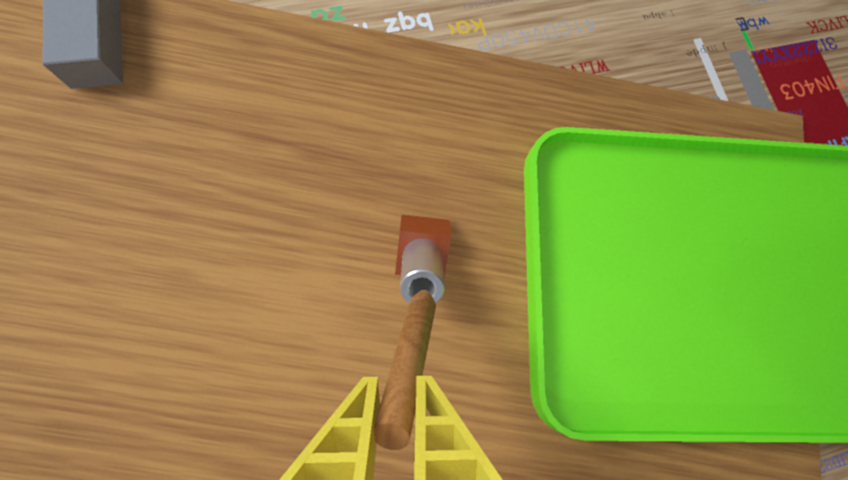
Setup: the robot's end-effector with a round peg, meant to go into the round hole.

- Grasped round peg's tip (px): (424, 295)
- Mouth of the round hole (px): (422, 289)
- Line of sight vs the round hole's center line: 34 degrees
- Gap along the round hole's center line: 9.5 mm
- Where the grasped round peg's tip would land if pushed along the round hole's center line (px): (424, 281)
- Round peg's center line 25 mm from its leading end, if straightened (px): (424, 340)

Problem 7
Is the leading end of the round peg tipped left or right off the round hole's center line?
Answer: Right

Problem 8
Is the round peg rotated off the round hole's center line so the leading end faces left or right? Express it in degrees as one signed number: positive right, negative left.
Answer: +8

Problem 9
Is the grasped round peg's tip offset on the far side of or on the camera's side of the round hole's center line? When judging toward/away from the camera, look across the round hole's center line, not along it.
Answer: Camera's side

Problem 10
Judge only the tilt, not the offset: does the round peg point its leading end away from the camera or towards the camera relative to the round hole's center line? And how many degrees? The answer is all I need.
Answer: 1 degree towards
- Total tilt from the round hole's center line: 8 degrees
